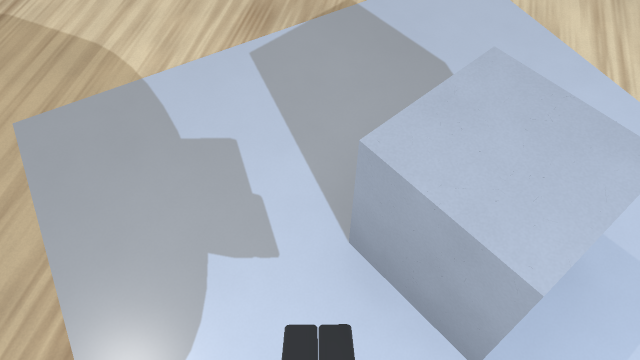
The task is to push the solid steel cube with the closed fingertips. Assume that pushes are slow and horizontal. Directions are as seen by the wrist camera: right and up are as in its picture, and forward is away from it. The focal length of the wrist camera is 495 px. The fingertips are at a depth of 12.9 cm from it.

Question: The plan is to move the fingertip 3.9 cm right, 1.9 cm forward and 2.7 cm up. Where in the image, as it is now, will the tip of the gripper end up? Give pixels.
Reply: [447, 236]

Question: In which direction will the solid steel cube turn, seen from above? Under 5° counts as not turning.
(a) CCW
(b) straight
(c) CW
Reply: b

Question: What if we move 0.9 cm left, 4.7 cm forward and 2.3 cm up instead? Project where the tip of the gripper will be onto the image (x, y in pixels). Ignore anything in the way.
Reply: [292, 236]

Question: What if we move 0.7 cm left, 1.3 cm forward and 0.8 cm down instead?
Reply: [293, 357]

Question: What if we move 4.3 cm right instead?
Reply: [482, 346]
